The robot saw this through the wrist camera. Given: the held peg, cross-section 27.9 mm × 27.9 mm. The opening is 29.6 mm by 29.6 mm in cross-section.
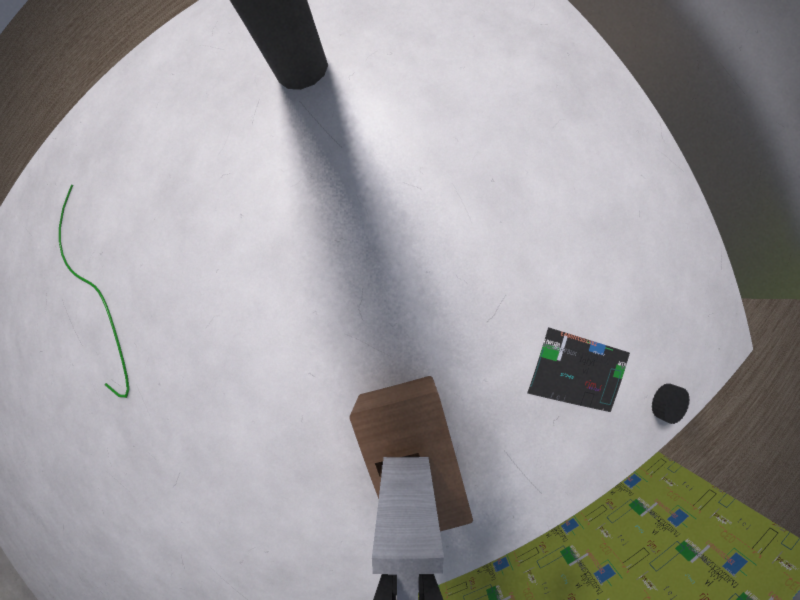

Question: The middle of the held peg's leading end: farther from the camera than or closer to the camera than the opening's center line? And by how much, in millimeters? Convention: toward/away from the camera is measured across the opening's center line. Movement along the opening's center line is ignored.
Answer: closer, 4.2 mm

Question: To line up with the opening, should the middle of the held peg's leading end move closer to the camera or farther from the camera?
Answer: farther

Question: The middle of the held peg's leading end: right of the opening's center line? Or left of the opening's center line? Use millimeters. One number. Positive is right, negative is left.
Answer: +2.1

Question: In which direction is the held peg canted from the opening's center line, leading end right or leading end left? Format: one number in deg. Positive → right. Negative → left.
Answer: 0

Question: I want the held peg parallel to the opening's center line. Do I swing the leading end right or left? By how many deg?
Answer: 0°

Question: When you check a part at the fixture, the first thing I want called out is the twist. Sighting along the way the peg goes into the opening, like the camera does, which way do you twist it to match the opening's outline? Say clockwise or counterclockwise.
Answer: counterclockwise

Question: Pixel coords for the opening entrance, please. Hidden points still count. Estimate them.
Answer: (402, 476)

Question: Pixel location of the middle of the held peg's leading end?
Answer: (405, 476)

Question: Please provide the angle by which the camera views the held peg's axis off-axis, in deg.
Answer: 30°

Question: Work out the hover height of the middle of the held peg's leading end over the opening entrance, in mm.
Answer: 6.7 mm

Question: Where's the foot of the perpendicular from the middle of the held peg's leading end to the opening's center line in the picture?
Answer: (402, 481)

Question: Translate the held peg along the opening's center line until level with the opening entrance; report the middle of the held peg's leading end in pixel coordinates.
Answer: (405, 471)
